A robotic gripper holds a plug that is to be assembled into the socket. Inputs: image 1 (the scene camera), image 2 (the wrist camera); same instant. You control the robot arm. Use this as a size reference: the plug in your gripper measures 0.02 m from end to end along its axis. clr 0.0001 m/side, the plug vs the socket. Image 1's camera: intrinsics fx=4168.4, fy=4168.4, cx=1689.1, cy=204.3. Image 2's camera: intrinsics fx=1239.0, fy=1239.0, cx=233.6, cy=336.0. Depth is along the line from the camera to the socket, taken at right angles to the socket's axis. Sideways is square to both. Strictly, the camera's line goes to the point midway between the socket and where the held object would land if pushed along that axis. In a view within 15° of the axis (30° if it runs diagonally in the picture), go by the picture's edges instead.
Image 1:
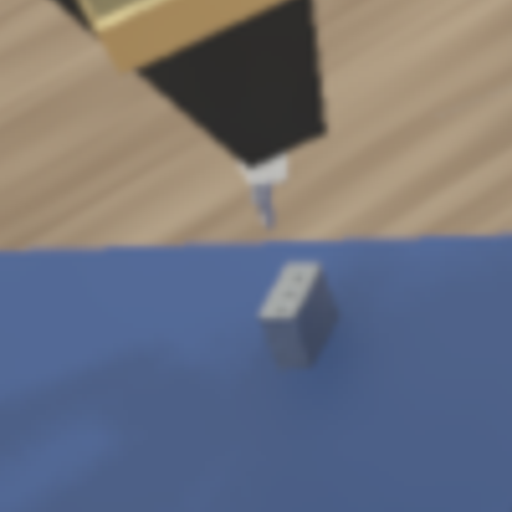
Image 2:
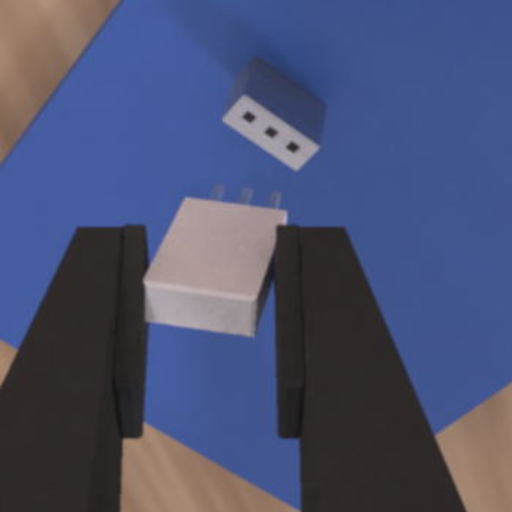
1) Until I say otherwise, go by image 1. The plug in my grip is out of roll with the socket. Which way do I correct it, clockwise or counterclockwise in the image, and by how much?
Clockwise, by 34°.

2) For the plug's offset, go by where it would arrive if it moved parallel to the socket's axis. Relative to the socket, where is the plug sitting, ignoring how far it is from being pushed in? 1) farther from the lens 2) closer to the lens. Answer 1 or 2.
1

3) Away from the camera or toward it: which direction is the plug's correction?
Toward the camera.

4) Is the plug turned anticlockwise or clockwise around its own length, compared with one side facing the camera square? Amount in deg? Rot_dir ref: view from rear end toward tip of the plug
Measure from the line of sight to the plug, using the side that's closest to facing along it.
Unclear from this view: probably between 14° clockwise and 23° anticlockwise. A closer look or another angle would help.
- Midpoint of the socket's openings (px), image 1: (289, 290)
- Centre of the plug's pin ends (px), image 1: (263, 215)
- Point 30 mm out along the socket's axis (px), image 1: (199, 47)
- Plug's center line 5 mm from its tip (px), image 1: (258, 171)
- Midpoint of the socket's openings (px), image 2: (270, 133)
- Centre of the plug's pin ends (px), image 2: (247, 192)
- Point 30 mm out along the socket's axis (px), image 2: (213, 364)
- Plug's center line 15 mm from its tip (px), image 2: (212, 275)
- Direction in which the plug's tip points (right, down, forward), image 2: [0.19, -0.53, 0.83]
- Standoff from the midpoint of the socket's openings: 9 mm
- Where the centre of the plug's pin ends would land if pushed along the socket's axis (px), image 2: (263, 131)
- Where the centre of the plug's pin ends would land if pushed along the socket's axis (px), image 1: (289, 286)
